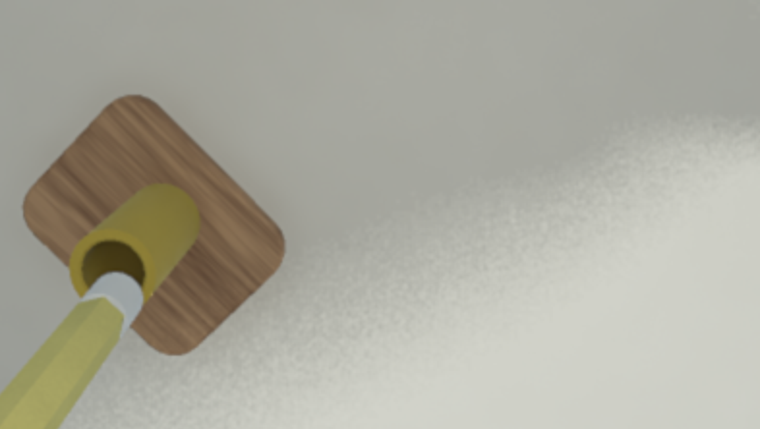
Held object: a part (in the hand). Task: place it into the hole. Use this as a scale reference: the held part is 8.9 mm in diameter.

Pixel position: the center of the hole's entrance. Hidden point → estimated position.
[112, 272]
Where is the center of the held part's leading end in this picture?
[118, 295]
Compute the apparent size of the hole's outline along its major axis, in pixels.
65 px
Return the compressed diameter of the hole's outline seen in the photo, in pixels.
59 px
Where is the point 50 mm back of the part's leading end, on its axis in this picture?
[38, 400]
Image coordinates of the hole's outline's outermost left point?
[80, 271]
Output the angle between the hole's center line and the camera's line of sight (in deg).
22 degrees
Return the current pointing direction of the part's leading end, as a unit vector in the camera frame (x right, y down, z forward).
[0.05, -0.35, 0.94]
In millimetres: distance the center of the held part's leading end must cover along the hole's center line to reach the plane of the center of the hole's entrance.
5.4 mm
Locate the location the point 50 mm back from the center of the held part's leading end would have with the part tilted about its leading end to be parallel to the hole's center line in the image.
[25, 398]
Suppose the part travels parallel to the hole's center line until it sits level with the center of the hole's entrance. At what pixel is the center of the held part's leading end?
[126, 287]
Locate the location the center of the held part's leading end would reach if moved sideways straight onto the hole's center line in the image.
[104, 280]
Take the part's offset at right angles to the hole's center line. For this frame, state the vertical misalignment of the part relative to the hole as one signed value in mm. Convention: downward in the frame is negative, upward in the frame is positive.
-2.7 mm
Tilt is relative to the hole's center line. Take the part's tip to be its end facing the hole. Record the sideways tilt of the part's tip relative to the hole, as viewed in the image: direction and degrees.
Left, 2°
